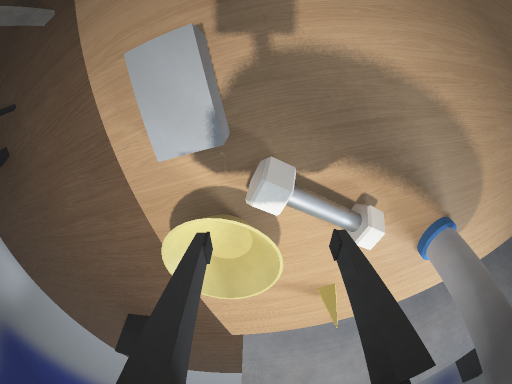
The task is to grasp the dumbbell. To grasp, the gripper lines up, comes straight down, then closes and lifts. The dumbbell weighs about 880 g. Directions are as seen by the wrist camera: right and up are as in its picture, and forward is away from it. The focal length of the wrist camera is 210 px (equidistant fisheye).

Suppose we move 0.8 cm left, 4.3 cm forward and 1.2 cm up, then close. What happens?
The fingers miss it, and close on air.

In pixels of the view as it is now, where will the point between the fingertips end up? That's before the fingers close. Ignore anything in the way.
(259, 216)

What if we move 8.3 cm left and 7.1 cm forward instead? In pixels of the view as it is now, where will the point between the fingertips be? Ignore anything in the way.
(189, 223)

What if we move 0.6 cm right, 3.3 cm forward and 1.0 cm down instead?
(276, 242)

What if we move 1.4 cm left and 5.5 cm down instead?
(253, 307)

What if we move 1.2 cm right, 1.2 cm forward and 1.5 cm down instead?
(286, 254)
